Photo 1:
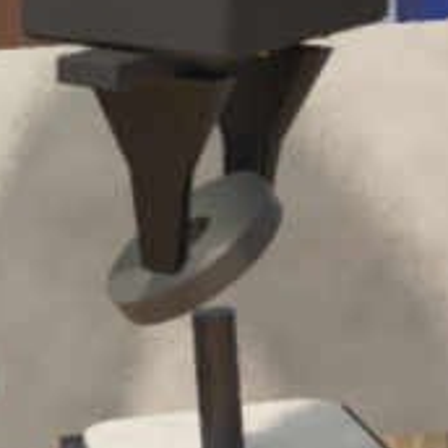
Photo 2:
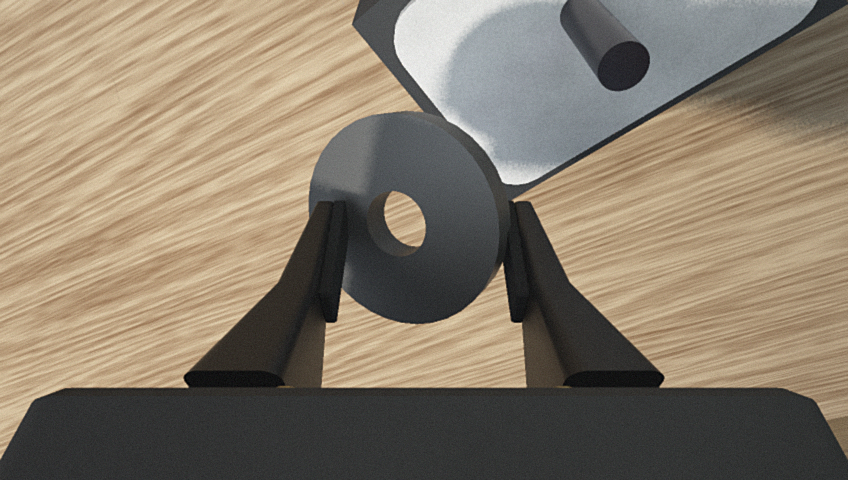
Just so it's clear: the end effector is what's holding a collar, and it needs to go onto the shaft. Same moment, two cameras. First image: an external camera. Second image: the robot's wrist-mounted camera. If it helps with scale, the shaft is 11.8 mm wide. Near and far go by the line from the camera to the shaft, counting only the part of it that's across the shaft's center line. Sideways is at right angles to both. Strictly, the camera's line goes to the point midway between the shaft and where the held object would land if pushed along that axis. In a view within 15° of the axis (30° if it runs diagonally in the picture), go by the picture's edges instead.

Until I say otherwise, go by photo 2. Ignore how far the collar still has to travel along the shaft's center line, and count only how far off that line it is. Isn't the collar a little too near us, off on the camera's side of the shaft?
No
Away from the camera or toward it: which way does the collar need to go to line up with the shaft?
toward
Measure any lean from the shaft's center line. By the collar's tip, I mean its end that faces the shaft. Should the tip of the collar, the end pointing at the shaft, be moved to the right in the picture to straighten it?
No
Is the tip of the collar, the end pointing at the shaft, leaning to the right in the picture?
Yes
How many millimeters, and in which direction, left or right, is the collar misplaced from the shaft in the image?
55.0 mm, left
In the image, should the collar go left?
No
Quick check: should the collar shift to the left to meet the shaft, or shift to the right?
It should shift to the right.
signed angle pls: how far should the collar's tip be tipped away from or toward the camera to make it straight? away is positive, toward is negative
-30°
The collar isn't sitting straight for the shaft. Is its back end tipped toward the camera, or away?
Toward
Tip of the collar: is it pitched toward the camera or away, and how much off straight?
Away, 30°
